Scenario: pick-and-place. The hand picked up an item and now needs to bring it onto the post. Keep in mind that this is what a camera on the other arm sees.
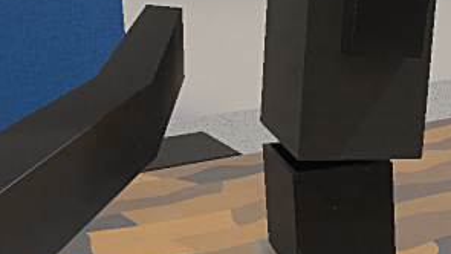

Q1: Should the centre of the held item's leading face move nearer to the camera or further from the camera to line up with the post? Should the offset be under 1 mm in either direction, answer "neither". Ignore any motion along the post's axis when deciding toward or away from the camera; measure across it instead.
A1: neither
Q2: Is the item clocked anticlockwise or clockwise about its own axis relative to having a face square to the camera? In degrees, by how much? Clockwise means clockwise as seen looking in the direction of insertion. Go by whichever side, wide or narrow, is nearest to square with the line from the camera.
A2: anticlockwise, 19°
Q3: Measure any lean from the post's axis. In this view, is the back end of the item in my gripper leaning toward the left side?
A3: No
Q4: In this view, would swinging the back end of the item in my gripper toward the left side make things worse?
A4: No
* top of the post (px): (323, 152)
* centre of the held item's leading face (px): (335, 140)
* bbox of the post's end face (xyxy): [262, 133, 392, 175]
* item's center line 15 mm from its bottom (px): (341, 61)
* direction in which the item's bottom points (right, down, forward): [-0.07, 0.99, 0.15]
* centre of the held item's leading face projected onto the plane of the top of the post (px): (336, 151)
